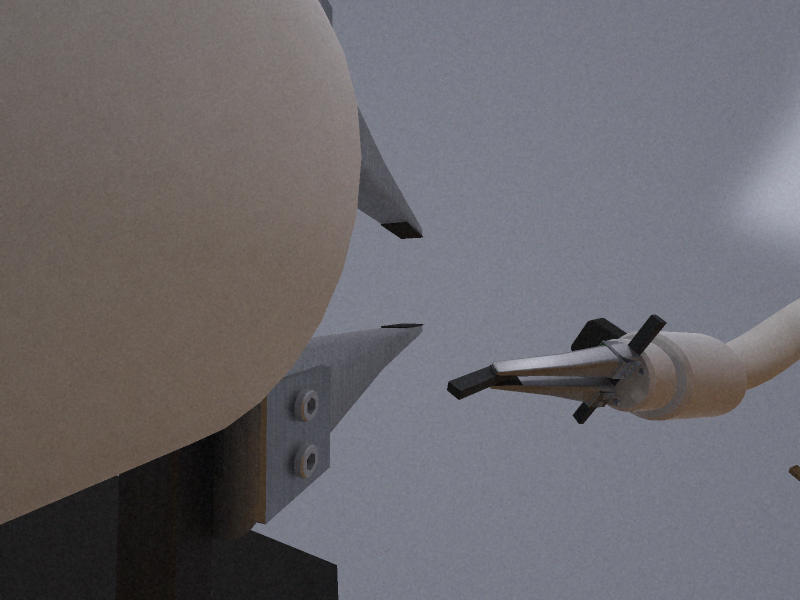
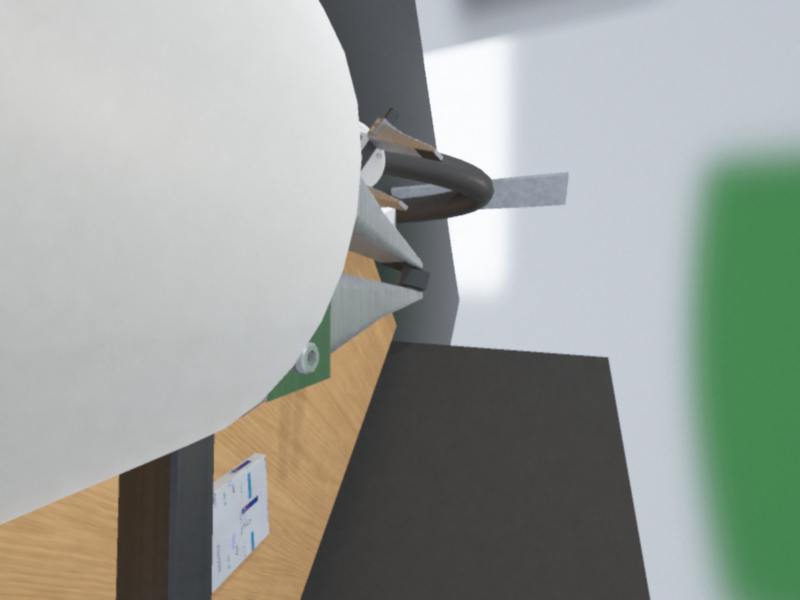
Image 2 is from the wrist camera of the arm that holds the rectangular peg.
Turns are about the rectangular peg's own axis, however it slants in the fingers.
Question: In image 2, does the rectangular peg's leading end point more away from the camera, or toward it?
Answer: away
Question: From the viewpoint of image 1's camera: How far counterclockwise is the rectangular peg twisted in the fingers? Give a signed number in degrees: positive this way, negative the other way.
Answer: 13
